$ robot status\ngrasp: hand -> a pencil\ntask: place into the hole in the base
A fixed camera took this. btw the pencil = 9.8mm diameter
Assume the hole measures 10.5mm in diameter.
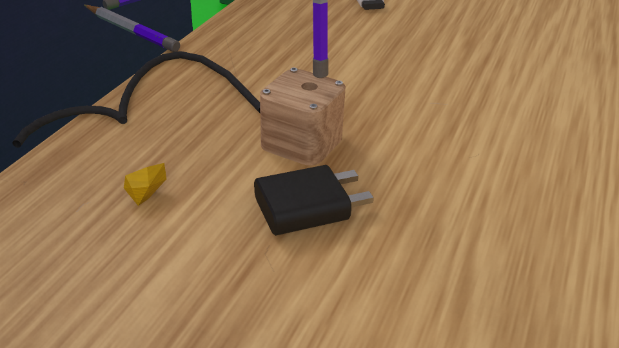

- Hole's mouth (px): (309, 86)
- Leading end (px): (320, 75)
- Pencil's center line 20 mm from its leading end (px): (320, 45)
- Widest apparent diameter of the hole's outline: 16 px
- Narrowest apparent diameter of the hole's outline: 8 px
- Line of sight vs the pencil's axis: 62°
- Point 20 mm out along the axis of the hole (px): (310, 58)
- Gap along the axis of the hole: 9.6 mm
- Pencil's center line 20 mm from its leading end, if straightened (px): (321, 46)
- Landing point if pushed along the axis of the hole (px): (320, 88)
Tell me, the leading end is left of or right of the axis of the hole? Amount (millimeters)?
6.7 mm right
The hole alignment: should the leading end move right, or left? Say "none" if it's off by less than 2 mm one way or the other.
Left
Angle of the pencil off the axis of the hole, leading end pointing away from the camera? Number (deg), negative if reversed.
-1
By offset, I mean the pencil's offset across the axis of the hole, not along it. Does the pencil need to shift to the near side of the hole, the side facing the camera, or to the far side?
far
